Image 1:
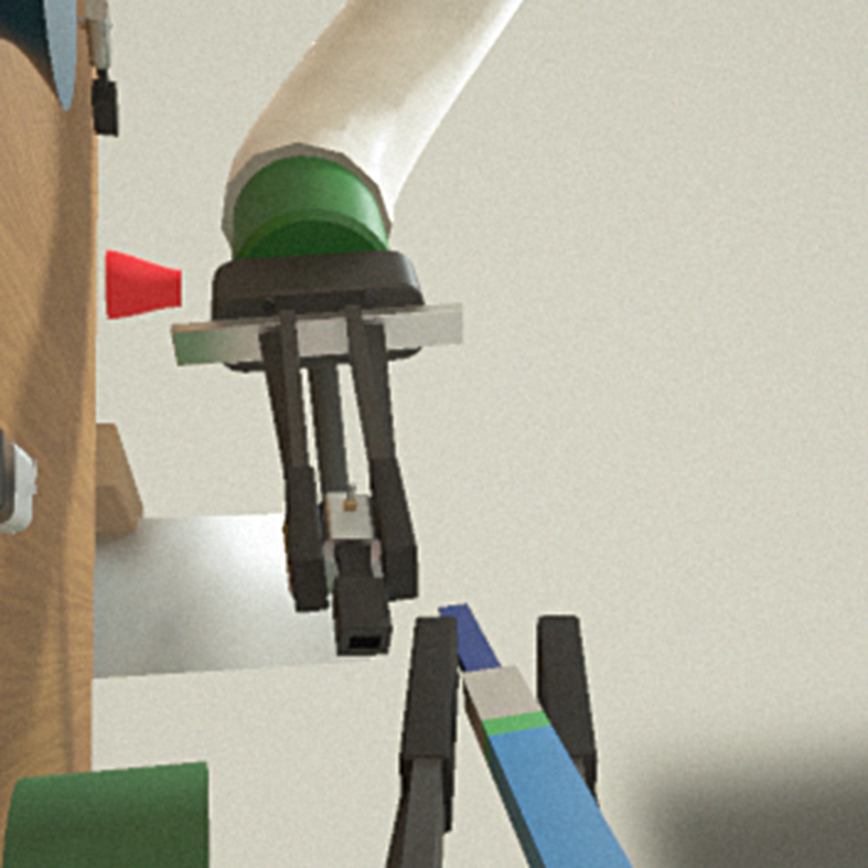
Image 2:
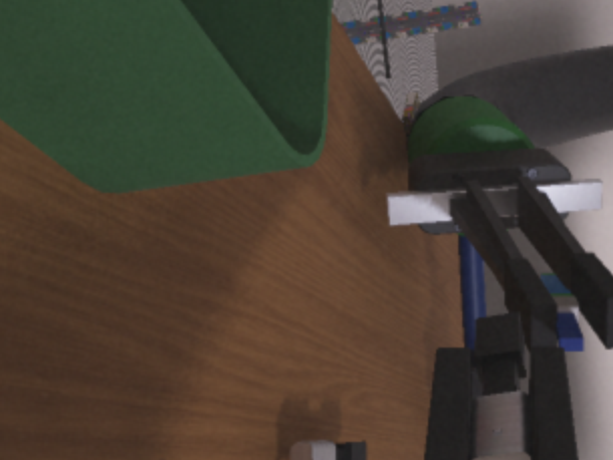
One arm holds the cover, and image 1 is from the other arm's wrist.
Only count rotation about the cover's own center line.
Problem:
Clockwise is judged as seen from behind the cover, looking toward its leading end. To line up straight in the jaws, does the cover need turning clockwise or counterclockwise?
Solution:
clockwise
